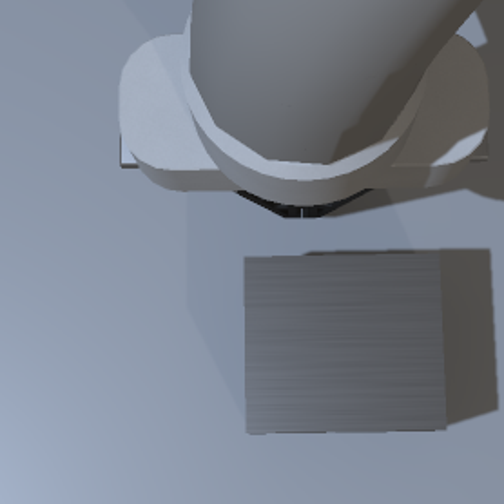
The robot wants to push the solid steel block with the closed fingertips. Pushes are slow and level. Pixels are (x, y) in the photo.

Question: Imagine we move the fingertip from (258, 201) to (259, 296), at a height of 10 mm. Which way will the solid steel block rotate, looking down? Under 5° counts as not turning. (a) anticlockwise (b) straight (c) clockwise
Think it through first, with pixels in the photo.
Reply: In the photo, it goes mostly down.
The center of mass is at (341, 347).
The push's line passes left of the center of mass.
Pushing down, left of the center of mass, turns it counterclockwise.
Answer: a
